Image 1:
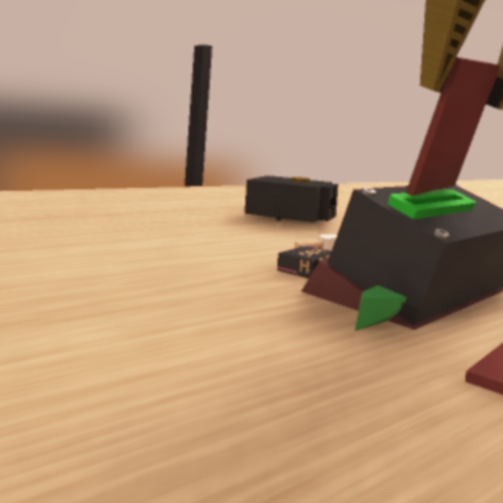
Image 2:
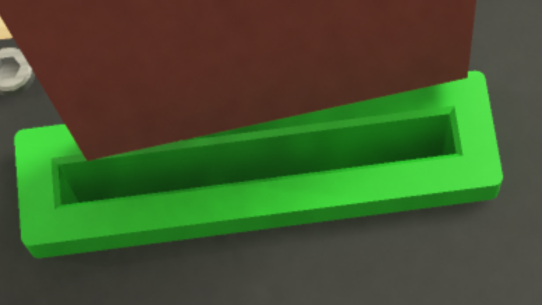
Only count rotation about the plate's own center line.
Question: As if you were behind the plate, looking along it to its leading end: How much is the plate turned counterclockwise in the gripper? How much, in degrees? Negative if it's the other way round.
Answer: 11
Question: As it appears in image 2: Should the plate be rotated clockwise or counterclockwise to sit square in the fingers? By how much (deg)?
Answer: 11° clockwise
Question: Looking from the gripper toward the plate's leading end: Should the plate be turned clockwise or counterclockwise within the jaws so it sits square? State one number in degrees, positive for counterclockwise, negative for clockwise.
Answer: -11
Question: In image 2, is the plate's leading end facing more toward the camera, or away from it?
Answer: Away
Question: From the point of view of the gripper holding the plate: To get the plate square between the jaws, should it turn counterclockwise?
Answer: No
